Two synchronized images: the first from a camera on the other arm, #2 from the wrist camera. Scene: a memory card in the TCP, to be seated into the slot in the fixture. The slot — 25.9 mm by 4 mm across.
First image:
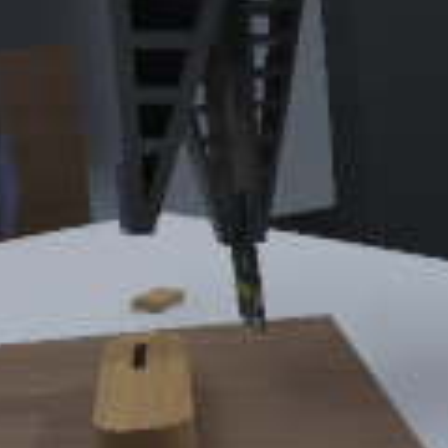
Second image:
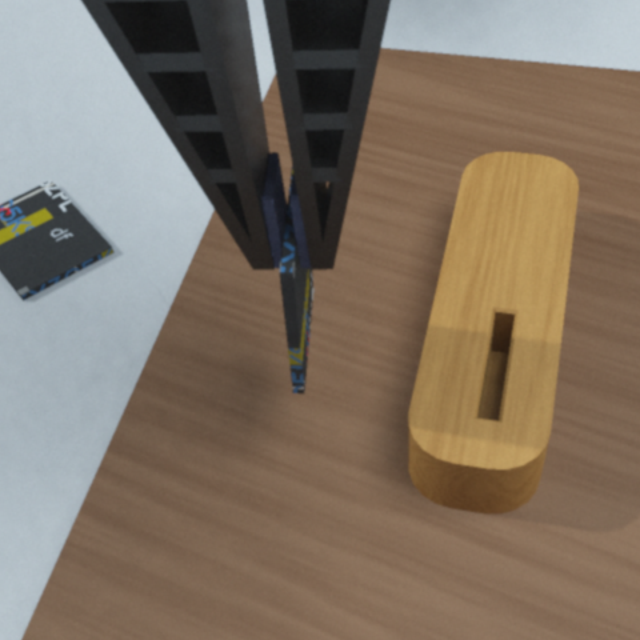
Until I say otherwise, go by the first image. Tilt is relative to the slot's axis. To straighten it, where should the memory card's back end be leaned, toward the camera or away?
It should be leaned toward the camera.
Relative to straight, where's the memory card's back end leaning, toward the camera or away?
It's leaning away from the camera.
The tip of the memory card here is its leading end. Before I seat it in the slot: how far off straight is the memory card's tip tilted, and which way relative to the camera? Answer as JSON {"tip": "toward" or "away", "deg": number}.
{"tip": "toward", "deg": 2}
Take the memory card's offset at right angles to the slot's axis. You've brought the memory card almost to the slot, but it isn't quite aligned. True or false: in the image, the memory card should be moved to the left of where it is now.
True
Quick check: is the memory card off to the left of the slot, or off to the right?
It's off to the right.
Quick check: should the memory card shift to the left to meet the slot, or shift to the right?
It should shift to the left.
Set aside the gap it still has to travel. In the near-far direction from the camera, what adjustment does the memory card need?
Move it nearer the camera.
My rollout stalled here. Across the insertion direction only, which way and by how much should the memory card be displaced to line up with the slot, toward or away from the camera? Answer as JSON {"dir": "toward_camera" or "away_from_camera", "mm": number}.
{"dir": "toward_camera", "mm": 5.9}
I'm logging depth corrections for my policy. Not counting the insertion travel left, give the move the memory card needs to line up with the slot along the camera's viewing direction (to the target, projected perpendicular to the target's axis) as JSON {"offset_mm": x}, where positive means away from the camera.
{"offset_mm": -5.9}
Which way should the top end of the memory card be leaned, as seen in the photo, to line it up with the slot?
Right
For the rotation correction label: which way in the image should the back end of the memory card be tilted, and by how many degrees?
Right, 3°
